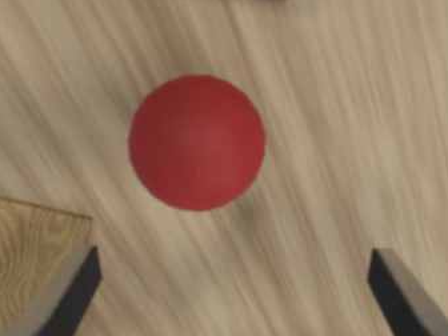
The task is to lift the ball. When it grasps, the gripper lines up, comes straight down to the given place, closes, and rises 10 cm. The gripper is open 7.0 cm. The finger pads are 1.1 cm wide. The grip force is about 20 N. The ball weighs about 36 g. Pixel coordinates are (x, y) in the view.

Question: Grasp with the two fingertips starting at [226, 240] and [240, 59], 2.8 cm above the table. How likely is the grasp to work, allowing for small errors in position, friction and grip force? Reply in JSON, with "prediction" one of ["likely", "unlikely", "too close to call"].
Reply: {"prediction": "too close to call"}
